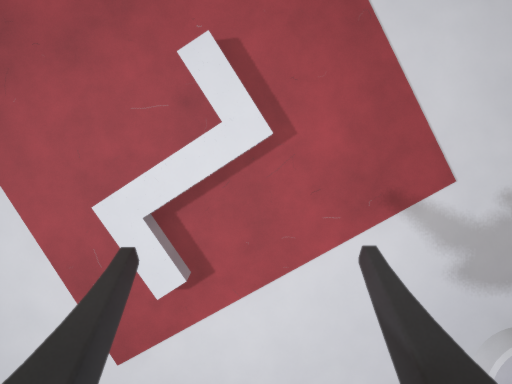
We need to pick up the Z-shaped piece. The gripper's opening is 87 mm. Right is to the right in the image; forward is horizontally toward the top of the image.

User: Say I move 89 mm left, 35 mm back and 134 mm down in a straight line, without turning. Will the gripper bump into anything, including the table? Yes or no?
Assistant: No
